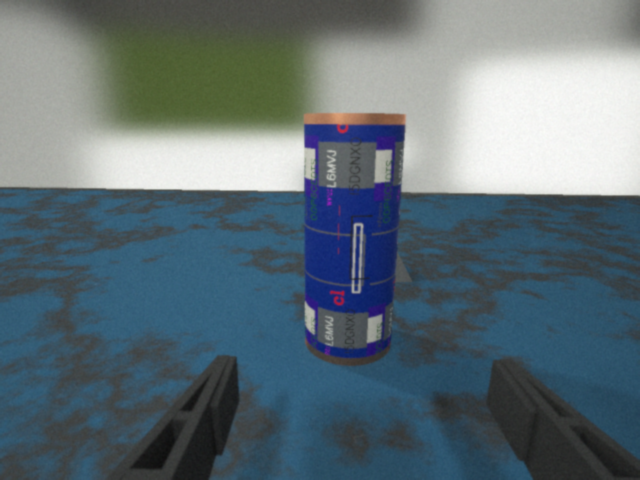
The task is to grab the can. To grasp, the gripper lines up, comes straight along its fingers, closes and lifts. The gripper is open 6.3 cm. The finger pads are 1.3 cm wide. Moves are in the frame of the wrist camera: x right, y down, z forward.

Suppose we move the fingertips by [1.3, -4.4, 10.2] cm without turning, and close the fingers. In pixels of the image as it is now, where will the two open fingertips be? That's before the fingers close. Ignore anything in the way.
[305, 223] and [426, 224]

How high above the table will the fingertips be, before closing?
8.0 cm

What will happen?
It slips out as the fingers close.
